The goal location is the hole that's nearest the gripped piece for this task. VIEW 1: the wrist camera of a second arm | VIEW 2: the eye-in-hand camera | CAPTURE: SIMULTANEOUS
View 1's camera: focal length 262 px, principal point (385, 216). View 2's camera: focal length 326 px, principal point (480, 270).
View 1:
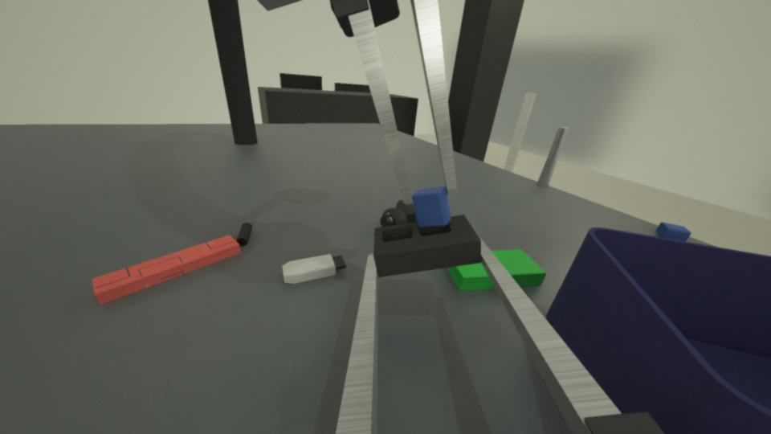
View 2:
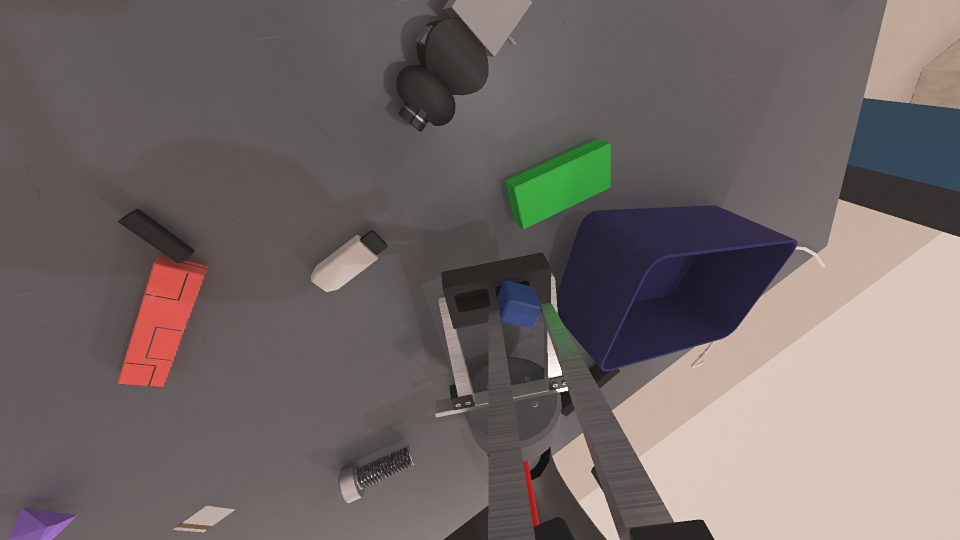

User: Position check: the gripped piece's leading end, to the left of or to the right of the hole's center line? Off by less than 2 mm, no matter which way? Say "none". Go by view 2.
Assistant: none

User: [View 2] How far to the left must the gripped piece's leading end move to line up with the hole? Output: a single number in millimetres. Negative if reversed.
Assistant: 1.4

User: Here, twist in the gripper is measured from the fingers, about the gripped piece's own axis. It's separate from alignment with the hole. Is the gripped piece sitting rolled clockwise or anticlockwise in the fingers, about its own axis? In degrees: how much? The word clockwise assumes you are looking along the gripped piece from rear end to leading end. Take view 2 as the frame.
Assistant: 26.2° clockwise

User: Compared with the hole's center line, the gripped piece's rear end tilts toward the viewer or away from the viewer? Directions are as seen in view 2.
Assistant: Toward

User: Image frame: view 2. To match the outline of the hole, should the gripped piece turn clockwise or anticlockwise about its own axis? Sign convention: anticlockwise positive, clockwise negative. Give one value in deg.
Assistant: 26.2

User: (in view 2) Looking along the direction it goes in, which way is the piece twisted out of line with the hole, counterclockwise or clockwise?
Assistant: It's twisted 26.2° clockwise out of line.
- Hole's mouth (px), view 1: (434, 228)
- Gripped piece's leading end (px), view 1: (434, 223)
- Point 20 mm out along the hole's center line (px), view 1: (431, 199)
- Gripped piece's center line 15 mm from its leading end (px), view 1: (430, 200)
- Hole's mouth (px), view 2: (513, 292)
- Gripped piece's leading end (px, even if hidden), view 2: (515, 293)
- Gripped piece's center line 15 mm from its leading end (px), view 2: (519, 308)
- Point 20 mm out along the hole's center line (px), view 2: (521, 317)
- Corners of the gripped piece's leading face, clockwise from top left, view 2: (505, 280), (533, 288), (525, 305), (498, 298)
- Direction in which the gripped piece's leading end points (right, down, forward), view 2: [-0.04, -0.46, 0.89]
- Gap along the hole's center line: 2.7 mm
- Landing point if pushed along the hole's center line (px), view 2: (514, 290)
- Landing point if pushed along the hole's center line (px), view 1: (435, 226)

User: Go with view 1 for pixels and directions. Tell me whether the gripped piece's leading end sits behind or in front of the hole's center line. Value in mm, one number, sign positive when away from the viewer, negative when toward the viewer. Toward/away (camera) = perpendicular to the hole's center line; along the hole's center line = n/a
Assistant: 1.8
